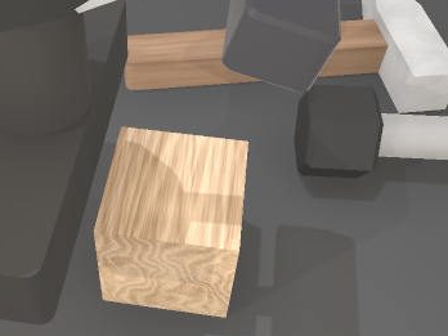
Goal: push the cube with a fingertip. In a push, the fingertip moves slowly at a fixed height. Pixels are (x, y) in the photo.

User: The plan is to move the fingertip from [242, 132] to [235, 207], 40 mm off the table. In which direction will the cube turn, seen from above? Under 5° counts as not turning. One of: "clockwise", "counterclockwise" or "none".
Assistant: clockwise
